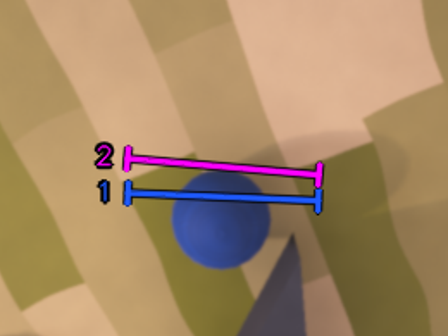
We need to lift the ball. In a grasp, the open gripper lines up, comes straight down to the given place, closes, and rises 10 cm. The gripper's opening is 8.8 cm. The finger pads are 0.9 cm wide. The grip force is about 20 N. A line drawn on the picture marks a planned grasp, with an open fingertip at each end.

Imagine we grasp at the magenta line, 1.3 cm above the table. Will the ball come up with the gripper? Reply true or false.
false
